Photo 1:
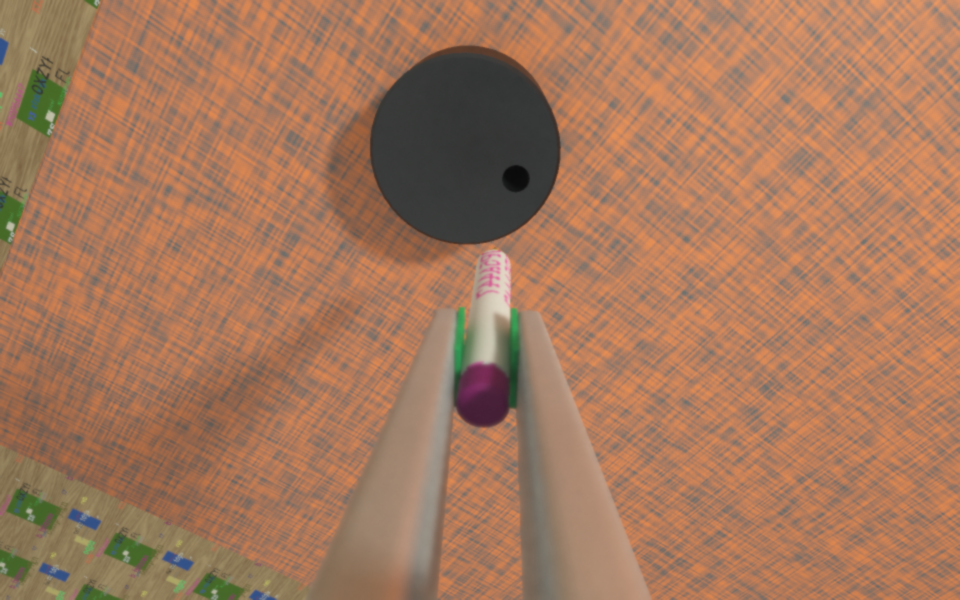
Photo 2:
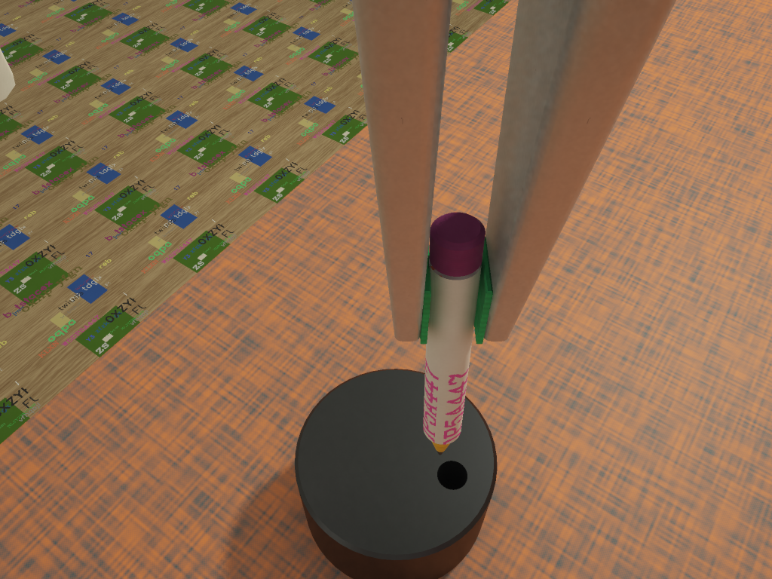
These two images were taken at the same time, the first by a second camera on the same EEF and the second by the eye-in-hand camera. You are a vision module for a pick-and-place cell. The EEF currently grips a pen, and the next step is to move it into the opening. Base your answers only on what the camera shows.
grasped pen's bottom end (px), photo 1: (494, 248)
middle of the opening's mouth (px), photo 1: (515, 178)
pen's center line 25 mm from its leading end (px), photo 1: (492, 277)
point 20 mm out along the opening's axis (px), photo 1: (517, 194)
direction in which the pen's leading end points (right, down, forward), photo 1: [0.05, -0.42, 0.91]
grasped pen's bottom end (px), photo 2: (440, 453)
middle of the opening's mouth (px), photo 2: (452, 475)
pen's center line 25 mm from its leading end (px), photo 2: (443, 408)
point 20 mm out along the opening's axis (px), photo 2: (457, 450)
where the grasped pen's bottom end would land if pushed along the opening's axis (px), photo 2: (431, 507)
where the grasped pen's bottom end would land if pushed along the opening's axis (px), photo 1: (495, 207)
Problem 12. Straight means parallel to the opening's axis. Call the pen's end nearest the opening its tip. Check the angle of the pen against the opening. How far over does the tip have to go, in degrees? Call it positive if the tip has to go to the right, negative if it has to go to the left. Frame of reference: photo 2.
-2.0°
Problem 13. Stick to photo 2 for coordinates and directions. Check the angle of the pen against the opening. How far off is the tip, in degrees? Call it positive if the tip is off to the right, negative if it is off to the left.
+2.0°
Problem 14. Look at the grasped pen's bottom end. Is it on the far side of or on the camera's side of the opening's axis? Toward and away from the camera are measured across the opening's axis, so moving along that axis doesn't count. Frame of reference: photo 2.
camera's side
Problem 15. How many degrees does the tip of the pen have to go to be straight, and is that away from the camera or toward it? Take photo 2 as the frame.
2.1°, away from the camera
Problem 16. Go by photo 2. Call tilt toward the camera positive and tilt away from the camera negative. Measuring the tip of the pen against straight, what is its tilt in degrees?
+2.1°
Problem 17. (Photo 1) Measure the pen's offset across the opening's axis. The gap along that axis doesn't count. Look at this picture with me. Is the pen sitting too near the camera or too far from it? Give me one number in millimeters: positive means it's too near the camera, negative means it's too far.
-10.9 mm
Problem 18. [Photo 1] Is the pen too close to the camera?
No.
